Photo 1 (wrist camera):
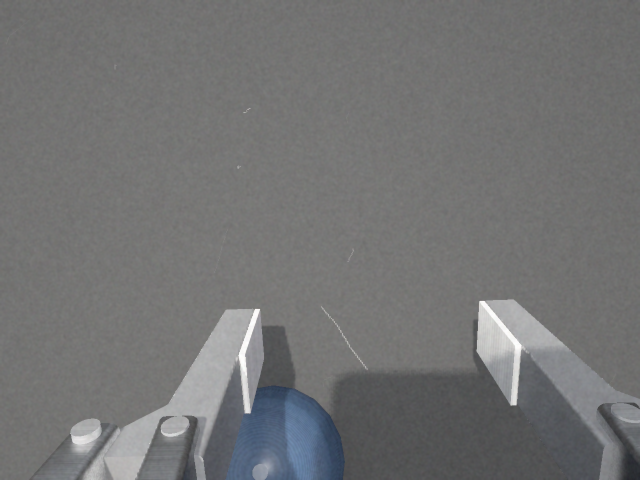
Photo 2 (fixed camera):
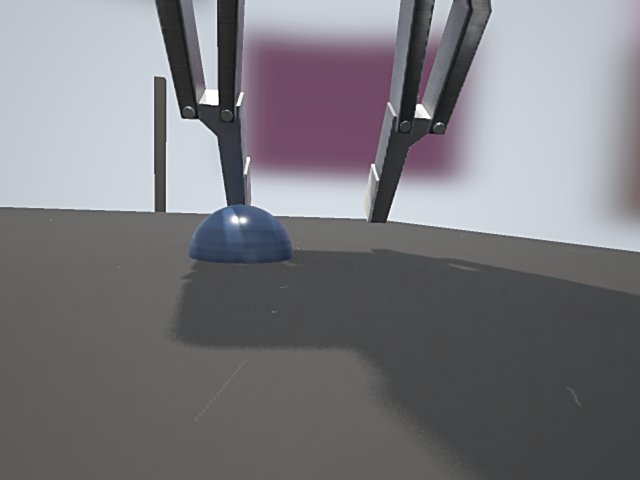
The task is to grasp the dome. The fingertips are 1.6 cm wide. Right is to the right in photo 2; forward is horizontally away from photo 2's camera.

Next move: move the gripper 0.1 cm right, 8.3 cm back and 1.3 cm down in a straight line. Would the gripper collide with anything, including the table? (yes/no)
yes
